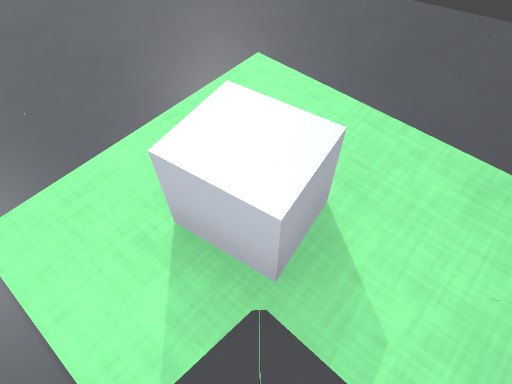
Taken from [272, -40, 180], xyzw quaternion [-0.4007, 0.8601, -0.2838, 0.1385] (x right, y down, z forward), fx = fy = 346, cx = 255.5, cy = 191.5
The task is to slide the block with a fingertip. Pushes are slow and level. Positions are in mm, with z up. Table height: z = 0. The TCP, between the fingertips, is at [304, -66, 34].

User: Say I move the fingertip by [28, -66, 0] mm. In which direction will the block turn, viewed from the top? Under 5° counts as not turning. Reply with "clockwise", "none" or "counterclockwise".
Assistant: none

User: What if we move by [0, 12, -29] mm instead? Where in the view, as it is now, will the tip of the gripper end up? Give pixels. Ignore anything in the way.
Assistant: [239, 360]

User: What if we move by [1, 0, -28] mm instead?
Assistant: [258, 340]

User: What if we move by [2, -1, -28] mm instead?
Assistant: [257, 336]

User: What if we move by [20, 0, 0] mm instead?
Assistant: [230, 289]

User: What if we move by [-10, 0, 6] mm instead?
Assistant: [276, 341]

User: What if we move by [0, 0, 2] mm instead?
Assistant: [259, 323]
